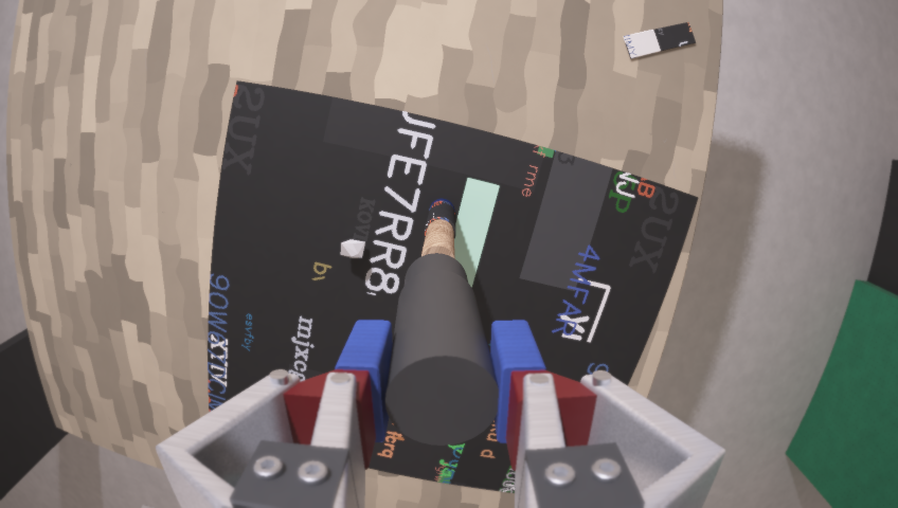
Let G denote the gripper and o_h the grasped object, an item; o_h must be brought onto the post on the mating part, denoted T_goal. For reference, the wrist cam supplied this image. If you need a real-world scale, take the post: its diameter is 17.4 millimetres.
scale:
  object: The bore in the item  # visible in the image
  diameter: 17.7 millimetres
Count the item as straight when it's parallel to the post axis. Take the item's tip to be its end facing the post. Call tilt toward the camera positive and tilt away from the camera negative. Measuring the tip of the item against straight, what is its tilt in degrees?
+3°
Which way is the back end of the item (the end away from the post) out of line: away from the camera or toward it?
Away from the camera
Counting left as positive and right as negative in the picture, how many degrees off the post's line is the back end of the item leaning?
-3°
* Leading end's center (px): (436, 282)
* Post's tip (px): (437, 262)
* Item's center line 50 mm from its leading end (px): (439, 339)
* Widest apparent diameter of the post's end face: 35 px
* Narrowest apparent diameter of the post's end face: 33 px
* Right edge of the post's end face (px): (455, 264)
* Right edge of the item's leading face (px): (467, 284)
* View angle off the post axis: 17°
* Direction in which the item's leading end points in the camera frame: [-0.05, -0.31, 0.95]
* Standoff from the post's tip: 30.1 mm
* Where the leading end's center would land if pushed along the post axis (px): (437, 262)
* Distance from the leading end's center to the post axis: 0.1 mm
